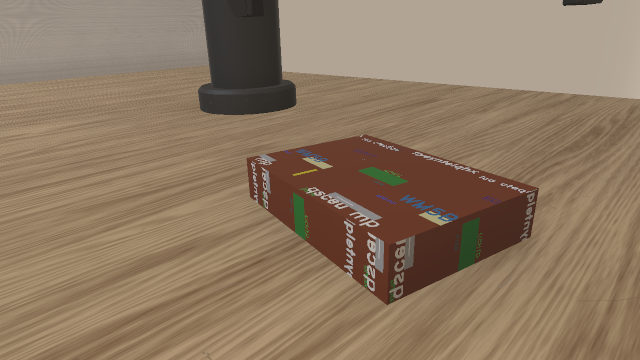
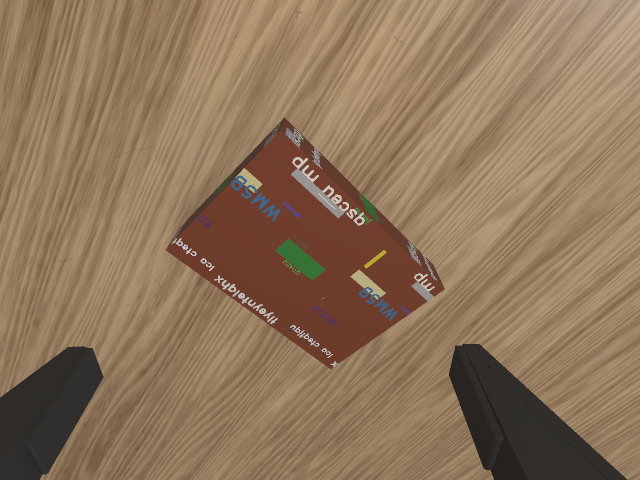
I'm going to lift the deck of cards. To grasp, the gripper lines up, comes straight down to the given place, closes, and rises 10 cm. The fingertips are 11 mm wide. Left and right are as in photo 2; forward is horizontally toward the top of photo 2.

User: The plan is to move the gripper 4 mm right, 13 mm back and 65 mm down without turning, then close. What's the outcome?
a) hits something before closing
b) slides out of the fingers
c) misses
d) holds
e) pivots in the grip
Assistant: a
